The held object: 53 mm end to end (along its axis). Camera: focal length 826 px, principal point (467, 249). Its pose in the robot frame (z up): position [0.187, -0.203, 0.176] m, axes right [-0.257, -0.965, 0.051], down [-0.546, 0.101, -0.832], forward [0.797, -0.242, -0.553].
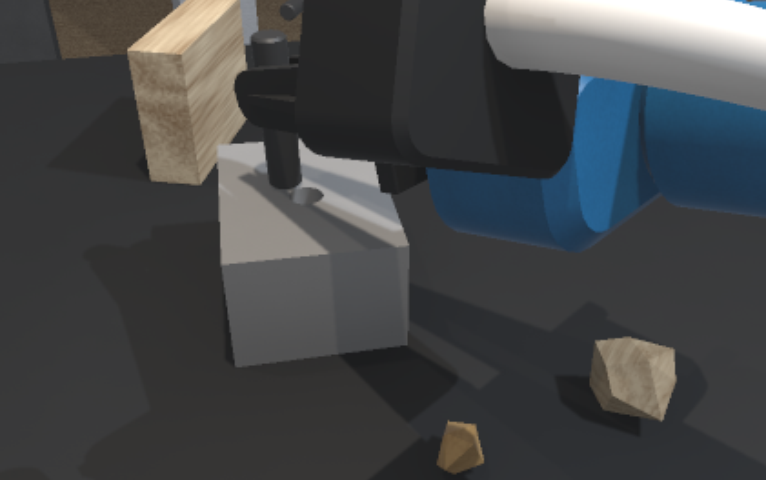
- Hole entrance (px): (306, 195)
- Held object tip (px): (285, 182)
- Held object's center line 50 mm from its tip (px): (269, 43)
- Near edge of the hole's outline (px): (307, 204)
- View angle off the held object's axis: 62.6 degrees
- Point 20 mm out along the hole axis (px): (302, 143)
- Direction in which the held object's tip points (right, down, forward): [-0.01, 0.84, 0.54]

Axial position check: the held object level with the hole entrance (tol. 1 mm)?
Yes
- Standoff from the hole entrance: 0.4 mm
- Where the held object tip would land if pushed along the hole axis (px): (285, 183)

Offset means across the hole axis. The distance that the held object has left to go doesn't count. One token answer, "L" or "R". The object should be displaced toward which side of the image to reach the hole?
R

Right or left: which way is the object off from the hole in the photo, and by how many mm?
Left, 6.6 mm

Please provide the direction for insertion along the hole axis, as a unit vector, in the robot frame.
[0.00, 0.00, -1.00]

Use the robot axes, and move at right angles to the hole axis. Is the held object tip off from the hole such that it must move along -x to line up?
Yes

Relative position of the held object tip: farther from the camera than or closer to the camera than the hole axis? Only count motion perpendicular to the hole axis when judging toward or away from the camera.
Farther

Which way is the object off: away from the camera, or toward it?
away

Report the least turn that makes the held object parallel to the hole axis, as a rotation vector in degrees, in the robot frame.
[2, -2, 0]

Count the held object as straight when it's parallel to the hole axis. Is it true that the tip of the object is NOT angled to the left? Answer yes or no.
yes

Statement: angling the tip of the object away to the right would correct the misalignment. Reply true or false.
false

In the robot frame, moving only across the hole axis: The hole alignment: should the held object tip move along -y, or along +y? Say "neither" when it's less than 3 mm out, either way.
-y
